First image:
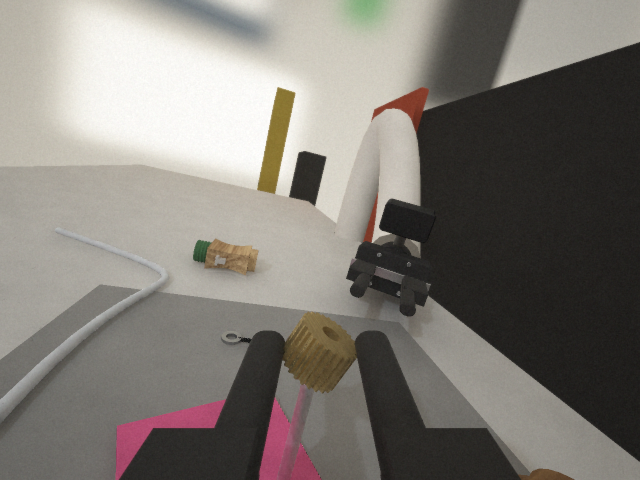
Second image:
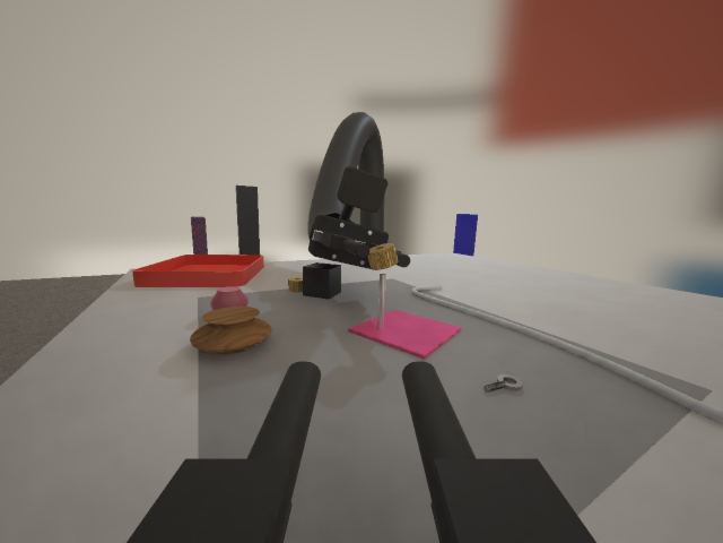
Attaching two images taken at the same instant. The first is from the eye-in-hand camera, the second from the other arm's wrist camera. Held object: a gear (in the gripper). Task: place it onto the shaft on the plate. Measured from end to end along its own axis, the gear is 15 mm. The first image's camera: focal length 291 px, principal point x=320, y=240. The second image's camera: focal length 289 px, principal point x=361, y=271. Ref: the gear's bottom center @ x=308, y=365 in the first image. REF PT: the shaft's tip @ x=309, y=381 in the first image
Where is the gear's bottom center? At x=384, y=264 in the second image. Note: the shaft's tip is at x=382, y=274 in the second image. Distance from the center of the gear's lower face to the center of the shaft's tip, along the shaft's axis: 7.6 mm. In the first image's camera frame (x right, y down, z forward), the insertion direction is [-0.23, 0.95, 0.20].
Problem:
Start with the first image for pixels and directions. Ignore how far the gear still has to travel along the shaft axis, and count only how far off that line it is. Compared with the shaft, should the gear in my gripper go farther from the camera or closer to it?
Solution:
It should go farther from the camera.

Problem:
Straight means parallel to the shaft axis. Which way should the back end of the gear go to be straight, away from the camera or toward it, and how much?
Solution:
Toward the camera, 3 degrees.

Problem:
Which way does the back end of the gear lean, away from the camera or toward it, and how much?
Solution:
Away from the camera, 3 degrees.

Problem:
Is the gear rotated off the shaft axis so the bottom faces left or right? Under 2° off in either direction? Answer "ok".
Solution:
Left

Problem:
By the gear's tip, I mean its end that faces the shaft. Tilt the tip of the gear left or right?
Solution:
Right

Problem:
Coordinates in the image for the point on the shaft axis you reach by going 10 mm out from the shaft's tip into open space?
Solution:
x=315, y=358

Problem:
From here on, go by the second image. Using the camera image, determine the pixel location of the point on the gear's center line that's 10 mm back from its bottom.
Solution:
x=381, y=253

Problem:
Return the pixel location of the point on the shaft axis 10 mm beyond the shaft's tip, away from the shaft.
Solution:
x=383, y=262

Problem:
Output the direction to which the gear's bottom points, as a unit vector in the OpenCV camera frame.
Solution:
[0.29, 0.92, 0.28]

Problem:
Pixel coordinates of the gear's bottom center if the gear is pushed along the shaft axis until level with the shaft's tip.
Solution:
x=384, y=273

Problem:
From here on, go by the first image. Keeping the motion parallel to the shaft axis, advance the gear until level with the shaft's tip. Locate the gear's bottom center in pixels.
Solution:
x=303, y=383

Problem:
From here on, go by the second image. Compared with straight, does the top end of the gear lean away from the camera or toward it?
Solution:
toward
